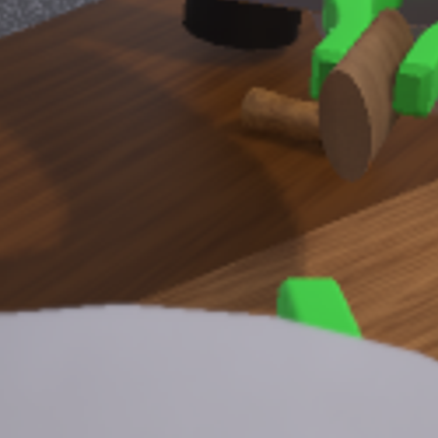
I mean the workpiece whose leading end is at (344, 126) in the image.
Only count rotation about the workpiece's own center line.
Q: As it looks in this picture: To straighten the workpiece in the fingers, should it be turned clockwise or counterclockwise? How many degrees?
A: clockwise, 12 degrees
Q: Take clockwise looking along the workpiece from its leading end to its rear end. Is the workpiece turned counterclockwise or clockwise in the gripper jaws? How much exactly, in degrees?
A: counterclockwise, 12 degrees
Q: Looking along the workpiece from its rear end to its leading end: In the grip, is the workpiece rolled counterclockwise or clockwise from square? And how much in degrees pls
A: clockwise, 12 degrees
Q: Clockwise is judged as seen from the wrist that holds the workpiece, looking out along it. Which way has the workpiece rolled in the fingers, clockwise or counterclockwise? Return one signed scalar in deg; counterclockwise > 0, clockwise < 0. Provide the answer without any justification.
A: -12
